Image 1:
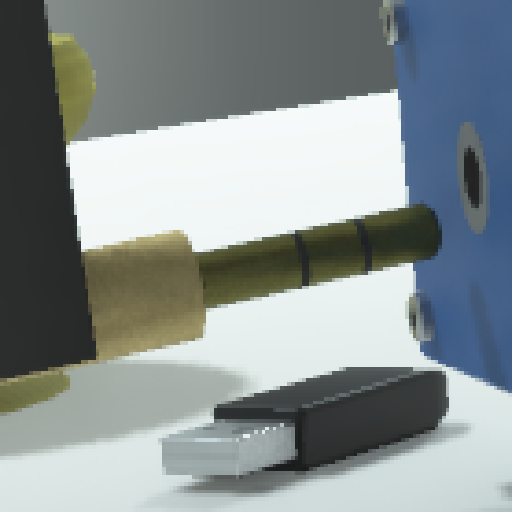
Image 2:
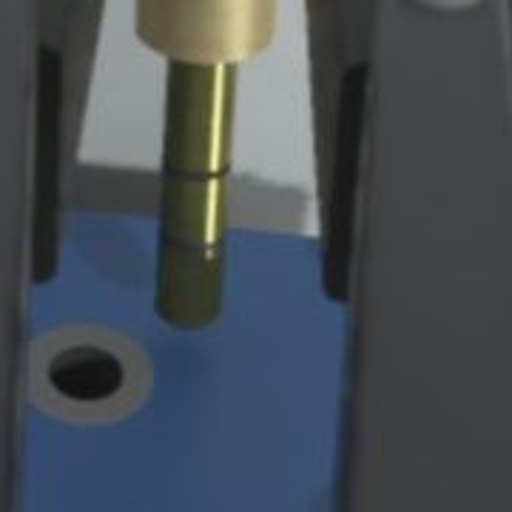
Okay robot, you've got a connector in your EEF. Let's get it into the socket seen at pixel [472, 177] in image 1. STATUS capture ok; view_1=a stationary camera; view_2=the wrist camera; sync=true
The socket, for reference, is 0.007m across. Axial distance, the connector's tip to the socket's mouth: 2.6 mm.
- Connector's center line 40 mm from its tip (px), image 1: (104, 303)
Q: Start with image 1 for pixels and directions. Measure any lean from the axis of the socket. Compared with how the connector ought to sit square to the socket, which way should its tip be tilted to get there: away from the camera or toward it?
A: Toward it
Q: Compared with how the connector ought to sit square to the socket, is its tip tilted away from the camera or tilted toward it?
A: Away from the camera
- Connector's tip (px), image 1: (435, 228)
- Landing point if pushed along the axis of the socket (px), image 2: (184, 336)
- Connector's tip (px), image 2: (187, 315)
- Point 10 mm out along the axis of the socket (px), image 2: (95, 287)
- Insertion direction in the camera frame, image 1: [0.96, -0.05, 0.27]
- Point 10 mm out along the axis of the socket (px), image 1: (388, 187)
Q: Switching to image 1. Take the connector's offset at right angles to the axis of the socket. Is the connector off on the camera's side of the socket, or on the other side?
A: the other side
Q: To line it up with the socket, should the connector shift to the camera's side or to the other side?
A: the camera's side
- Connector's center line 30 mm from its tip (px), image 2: (204, 29)
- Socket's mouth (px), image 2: (85, 373)
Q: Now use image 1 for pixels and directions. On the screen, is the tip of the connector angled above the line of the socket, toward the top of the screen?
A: Yes
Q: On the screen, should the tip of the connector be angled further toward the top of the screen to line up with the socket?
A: No
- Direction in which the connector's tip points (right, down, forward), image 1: [0.93, -0.12, 0.34]
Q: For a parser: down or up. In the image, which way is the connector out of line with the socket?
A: down
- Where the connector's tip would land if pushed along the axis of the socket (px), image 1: (456, 226)
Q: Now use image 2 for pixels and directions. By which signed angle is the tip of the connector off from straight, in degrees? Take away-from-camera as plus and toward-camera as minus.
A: -4.9°
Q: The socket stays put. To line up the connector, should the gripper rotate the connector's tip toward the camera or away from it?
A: Rotate the tip 4.9° away from the camera.
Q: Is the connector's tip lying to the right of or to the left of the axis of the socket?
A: Right
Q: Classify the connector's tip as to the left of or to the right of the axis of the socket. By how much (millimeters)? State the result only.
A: Right, 8.6 mm
